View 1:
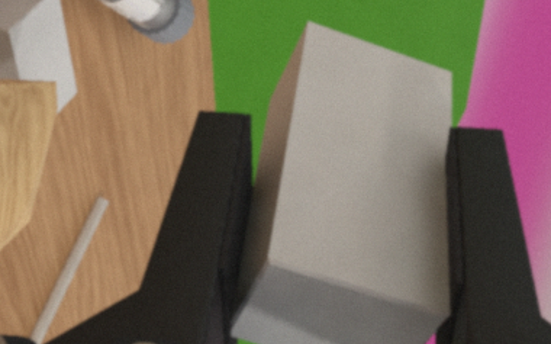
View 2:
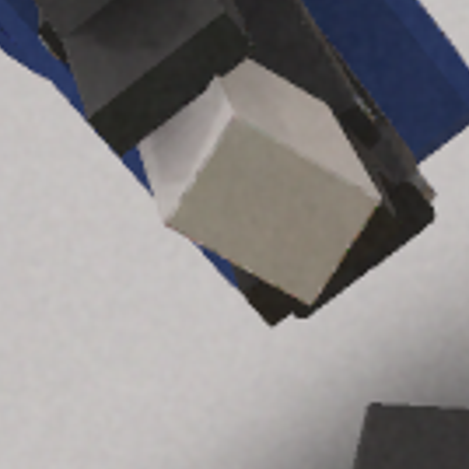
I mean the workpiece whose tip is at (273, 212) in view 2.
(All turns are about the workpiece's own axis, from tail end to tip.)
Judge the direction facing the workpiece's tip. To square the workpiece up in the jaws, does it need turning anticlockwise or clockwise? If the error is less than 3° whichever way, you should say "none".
clockwise
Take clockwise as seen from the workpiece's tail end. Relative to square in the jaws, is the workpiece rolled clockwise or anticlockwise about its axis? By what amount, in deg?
clockwise, 19°
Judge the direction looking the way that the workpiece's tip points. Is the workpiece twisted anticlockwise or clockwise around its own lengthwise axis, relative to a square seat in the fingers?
clockwise
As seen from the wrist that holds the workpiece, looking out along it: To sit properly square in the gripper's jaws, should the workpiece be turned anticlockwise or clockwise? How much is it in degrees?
anticlockwise, 19°
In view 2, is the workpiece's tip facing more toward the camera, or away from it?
toward
